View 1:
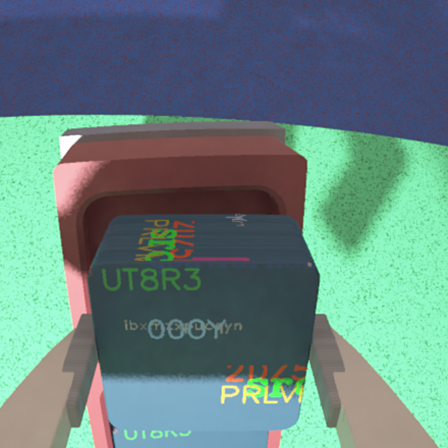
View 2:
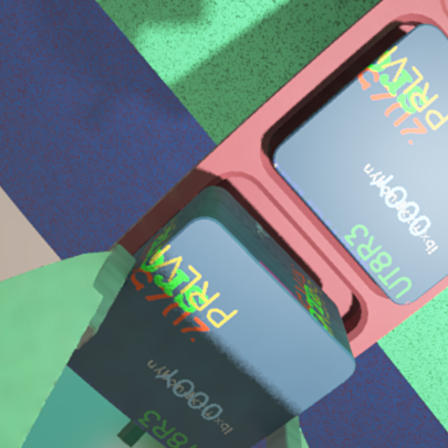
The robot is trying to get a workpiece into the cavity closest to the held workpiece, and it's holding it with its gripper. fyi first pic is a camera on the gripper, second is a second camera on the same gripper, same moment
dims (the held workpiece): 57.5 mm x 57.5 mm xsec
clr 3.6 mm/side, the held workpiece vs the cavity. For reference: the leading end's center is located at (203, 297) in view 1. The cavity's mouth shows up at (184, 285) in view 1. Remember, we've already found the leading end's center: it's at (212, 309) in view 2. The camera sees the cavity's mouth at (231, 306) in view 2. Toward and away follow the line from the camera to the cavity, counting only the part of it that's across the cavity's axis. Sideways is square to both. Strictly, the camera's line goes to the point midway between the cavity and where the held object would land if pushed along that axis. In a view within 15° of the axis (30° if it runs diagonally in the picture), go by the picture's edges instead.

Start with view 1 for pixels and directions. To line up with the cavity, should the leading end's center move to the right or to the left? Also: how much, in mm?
5.2 mm left

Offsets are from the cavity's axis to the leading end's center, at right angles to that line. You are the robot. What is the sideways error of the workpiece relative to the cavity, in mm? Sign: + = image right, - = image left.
+5.2 mm

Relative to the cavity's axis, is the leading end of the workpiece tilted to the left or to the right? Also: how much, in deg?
8° right

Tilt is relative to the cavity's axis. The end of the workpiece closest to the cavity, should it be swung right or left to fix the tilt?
It should be swung left.

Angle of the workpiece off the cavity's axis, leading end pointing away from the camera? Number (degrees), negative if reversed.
-1
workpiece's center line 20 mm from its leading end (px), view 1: (203, 333)
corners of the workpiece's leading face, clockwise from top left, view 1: (106, 214), (300, 214), (284, 367), (122, 367)
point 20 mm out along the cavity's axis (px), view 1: (190, 314)
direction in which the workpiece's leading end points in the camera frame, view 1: [0.00, -0.53, 0.85]
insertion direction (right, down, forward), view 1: [-0.13, -0.48, 0.87]
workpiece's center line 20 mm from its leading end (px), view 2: (207, 341)
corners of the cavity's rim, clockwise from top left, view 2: (100, 292), (236, 166), (373, 317), (228, 421)
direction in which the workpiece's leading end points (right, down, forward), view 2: [0.01, -0.30, 0.95]
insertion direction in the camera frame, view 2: [0.13, -0.25, 0.96]
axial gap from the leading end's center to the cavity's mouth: 10.8 mm
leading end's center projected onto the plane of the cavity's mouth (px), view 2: (219, 296)
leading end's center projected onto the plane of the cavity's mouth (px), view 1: (199, 282)
